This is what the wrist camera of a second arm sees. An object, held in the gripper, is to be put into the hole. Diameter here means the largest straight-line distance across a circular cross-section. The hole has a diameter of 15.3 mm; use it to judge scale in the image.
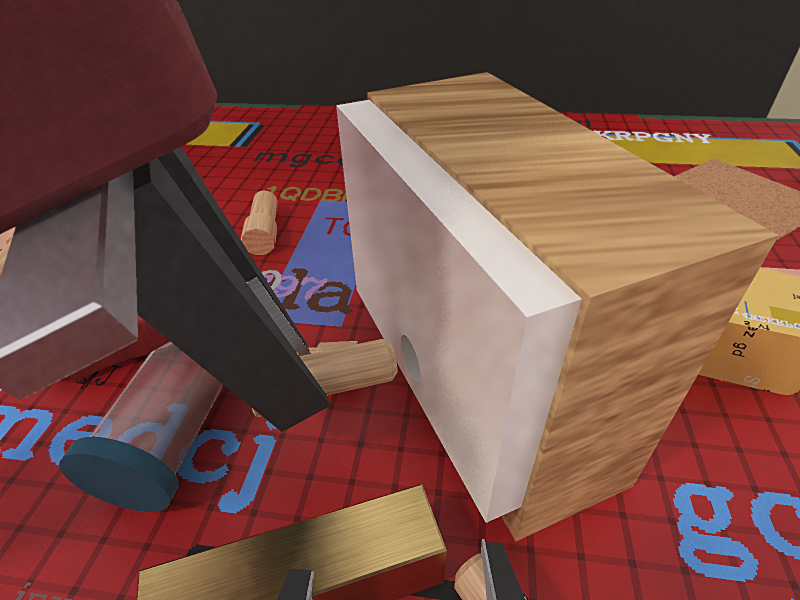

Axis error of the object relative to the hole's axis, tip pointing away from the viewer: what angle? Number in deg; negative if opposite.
-5
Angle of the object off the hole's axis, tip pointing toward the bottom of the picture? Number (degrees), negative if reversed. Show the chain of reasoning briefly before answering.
Tip at (393, 358)
20 mm back along its center line: (328, 372)
If it were straight, that would be at (330, 379)
The difference has a component of 7.0 px toward the top of the picture
At about 3.4 px/mm, that's 7.0 / 3.4 = 2.1 mm
Its back end leans asin(2.1 / 20) = 6° that way, so its tip points toward the bottom of the picture
Answer: +6
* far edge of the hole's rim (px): (404, 360)
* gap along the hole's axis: 5.5 mm
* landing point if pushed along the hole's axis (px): (410, 352)
